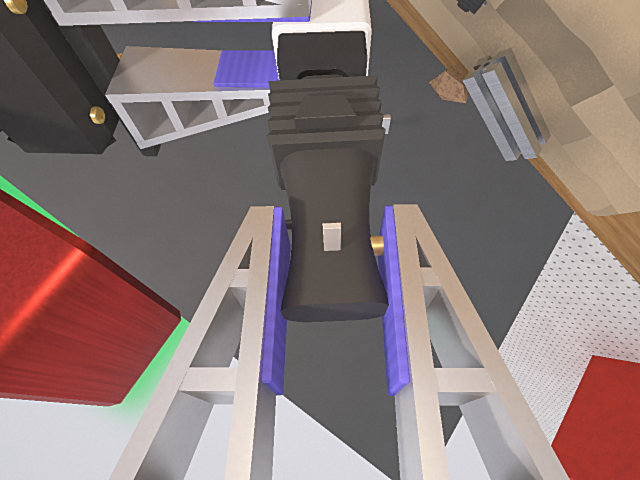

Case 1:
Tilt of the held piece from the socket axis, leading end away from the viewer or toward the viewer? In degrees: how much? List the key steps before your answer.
Leading end at [322, 83]
50 mm back along its center line: [334, 297]
If it were straight, that would be at [324, 295]
The difference has a component of 2.9 px away from the viewer
At about 2.02 px/mm, that's 2.9 / 2.02 = 1.4 mm
Its back end leans asin(1.4 / 50) = 2° that way, so its leading end points toward the viewer
So: 2° toward
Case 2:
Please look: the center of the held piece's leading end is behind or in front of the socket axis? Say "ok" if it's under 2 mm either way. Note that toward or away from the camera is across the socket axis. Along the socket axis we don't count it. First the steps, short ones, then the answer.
Leading end at [322, 83], socket at [322, 82]
Gap along the axis ≈ 7.0 mm
Pushed straight in, it lands at [322, 62]
Its miss has a component of 19.5 px toward the viewer
Scale that way ≈ 3.52 px/mm
Offset = 19.5 / 3.52 = 5.5 mm
So: in front
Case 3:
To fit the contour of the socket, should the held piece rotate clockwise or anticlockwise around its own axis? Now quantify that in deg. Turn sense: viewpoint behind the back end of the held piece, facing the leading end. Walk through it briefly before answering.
Across its leading end, its midline runs from [299, 84] to [345, 82]
Matched to the socket, that would run from [299, 84] to [345, 82]
So it's rolled about 0°
So: 0°
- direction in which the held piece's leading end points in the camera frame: [-0.04, -0.90, 0.44]
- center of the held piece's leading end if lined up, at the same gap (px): [322, 102]
